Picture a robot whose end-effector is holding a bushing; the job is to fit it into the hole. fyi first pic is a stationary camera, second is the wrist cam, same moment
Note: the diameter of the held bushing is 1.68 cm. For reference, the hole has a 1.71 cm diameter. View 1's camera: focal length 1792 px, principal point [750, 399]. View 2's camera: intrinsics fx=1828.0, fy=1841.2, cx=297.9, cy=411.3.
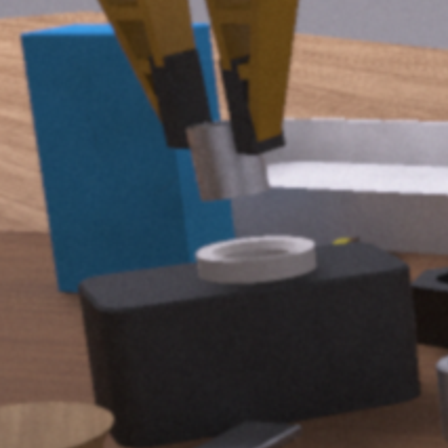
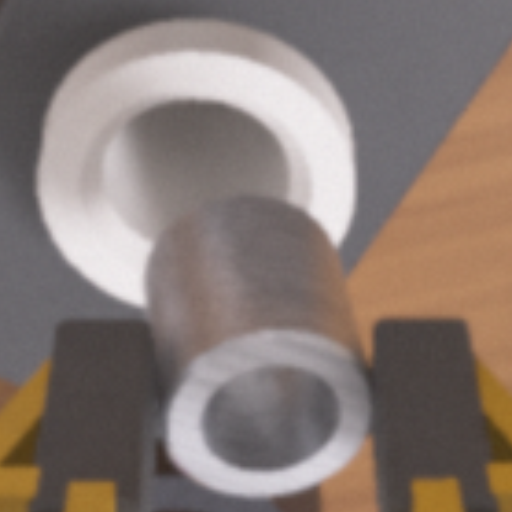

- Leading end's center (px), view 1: [236, 194]
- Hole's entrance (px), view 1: [255, 248]
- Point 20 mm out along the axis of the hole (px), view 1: [246, 168]
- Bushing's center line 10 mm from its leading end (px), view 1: [227, 154]
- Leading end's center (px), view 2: [241, 278]
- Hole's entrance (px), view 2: [196, 191]
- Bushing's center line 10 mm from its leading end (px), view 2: [257, 354]
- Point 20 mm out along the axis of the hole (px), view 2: [191, 333]
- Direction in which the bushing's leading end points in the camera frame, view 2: [-0.15, -0.66, 0.74]
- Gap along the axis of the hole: 13 mm
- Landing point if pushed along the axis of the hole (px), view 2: [242, 186]
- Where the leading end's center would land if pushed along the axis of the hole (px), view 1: [242, 247]
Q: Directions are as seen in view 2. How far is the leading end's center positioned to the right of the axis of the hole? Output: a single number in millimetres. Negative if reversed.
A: 4
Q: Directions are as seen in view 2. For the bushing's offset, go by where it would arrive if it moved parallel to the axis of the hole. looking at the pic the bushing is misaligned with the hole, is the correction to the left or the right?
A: to the left
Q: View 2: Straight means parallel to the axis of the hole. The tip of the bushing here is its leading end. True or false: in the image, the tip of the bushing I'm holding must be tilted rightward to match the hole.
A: True
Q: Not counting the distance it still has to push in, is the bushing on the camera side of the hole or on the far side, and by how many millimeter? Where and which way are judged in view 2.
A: On the camera side, 1 mm.
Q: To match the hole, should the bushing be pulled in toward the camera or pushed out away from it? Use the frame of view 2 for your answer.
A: Pushed out
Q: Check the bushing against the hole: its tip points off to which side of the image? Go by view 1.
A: Right
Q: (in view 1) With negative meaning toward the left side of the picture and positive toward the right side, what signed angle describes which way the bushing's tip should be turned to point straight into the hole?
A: -5°
